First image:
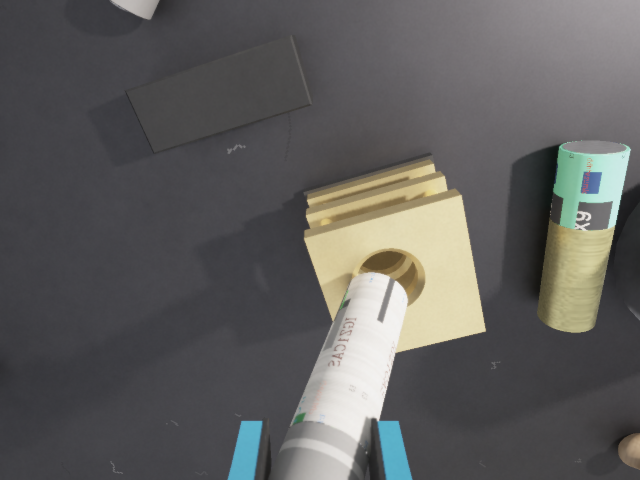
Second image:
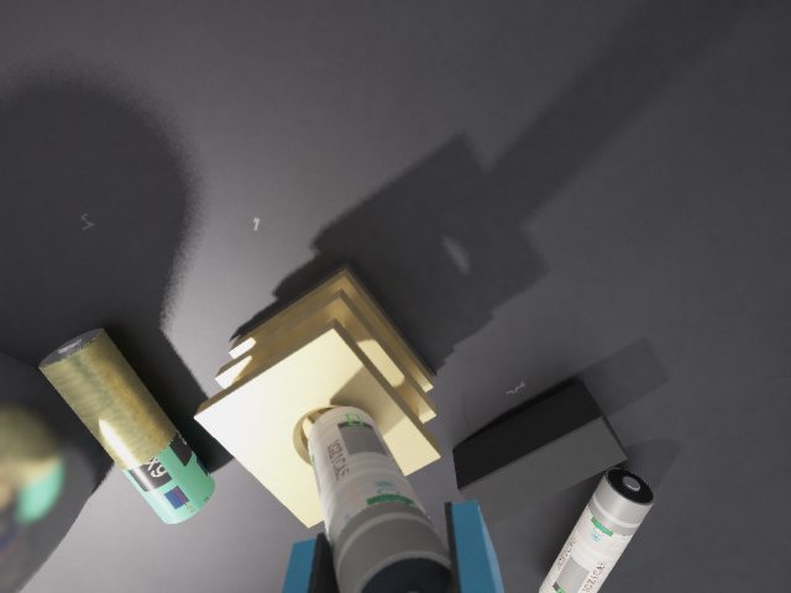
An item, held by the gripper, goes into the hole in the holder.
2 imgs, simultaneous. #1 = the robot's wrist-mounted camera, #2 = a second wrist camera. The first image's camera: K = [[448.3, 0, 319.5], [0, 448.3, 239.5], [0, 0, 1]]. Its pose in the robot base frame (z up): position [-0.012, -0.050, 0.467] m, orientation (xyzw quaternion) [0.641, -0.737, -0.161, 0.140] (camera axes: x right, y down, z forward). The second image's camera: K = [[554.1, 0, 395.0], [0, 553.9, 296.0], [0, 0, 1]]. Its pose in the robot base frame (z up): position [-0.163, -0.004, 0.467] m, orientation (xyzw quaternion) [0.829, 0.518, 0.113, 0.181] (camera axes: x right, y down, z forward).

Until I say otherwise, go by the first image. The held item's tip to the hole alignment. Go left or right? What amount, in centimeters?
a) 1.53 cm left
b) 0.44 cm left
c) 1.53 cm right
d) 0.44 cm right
d
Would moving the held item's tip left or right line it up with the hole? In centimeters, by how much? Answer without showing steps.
Right, 0.44 cm
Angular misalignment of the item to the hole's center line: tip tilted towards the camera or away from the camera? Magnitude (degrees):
Towards, 6°
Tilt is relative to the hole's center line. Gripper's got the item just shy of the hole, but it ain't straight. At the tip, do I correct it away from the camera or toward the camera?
Away
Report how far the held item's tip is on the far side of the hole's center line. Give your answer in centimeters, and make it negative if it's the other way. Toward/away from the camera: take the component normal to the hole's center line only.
0.14
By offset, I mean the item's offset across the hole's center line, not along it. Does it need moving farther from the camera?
No.
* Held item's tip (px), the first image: (376, 295)
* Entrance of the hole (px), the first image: (388, 281)
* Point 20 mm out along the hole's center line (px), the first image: (398, 319)
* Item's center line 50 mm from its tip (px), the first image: (326, 449)
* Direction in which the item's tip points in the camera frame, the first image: [0.31, -0.56, 0.77]
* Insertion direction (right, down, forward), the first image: [0.00, -0.42, 0.91]
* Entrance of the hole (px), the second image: (334, 440)
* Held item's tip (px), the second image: (343, 439)
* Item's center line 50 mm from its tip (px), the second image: (386, 551)
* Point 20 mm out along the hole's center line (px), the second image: (326, 495)
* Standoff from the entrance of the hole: 0.43 cm
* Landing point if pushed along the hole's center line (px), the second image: (344, 429)
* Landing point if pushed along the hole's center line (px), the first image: (375, 288)
